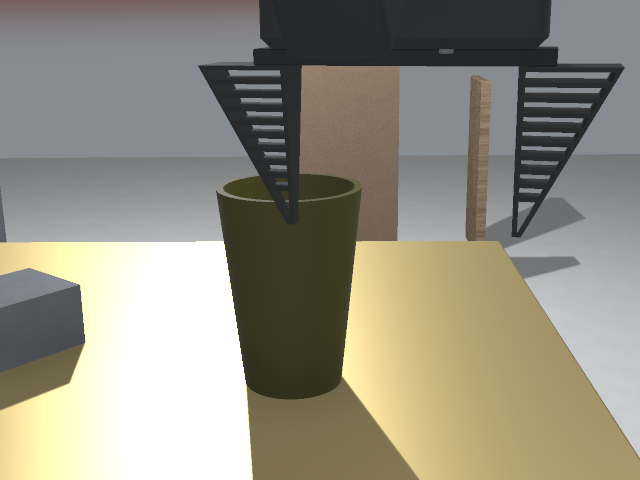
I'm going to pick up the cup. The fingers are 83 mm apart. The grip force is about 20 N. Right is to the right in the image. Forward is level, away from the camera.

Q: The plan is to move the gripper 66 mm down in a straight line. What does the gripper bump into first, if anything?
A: Nothing
